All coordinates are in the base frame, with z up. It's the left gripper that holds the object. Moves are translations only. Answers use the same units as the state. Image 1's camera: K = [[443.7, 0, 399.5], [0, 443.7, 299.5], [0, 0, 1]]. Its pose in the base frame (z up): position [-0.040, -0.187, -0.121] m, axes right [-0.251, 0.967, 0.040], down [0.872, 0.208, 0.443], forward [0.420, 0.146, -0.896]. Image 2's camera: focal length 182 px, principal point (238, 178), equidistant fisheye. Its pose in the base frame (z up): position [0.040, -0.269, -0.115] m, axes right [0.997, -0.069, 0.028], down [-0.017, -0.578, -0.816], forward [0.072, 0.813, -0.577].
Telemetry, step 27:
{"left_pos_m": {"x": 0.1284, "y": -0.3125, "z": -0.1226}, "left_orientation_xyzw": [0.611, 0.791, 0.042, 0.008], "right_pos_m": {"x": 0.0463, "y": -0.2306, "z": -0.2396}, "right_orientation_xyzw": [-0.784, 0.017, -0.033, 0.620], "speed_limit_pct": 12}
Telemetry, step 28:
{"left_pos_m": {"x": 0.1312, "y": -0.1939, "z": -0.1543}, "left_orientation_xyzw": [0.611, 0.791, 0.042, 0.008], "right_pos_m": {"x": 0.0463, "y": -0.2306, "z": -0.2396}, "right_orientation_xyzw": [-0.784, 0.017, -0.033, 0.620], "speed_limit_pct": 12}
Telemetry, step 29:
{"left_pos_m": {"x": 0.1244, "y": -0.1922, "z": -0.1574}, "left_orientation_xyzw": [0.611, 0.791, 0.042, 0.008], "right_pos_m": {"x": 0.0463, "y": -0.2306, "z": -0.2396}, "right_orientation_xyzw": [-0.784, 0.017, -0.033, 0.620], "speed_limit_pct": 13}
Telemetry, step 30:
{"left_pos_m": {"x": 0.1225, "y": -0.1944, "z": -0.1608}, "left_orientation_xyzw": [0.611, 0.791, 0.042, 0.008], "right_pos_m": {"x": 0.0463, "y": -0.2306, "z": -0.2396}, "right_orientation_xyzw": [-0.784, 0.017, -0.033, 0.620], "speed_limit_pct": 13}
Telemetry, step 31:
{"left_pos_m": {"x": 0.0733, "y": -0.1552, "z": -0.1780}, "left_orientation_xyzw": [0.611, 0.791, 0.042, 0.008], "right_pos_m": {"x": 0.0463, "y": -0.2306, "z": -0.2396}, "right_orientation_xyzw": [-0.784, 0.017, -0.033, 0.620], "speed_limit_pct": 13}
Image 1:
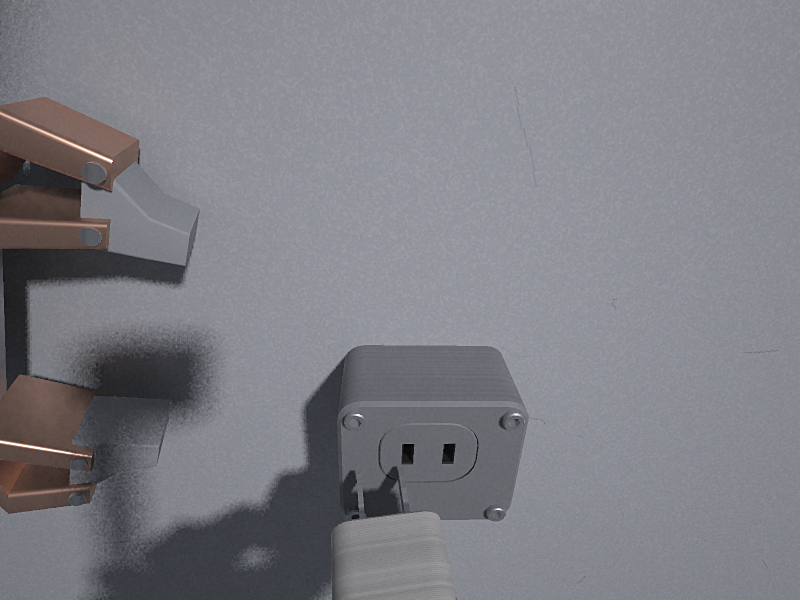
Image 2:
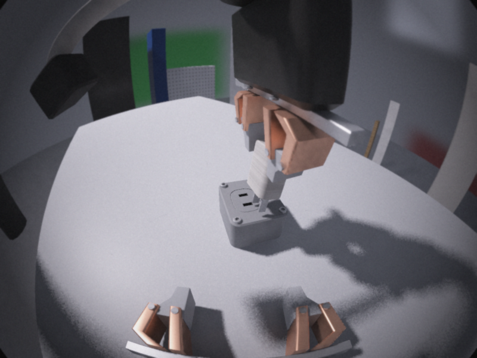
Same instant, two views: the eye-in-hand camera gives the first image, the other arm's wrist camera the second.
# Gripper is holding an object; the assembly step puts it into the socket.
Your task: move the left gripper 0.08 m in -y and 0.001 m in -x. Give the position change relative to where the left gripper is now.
{"x": -0.0010, "y": -0.0800, "z": 0.0000}
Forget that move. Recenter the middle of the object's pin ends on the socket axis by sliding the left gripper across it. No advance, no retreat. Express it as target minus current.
{"x": -0.0092, "y": 0.0132, "z": 0.0000}
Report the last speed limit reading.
13%
